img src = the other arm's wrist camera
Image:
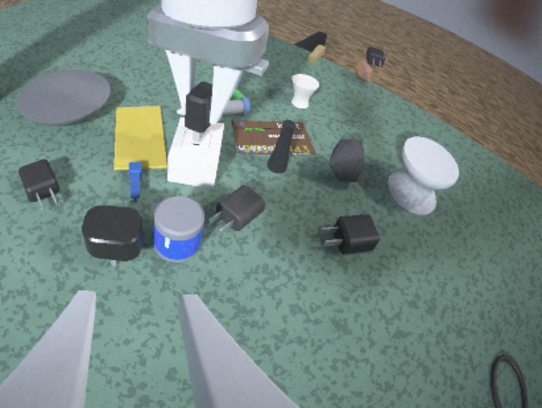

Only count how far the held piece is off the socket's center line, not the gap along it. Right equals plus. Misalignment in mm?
2 mm
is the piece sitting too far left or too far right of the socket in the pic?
too far right
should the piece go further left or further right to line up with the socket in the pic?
further left
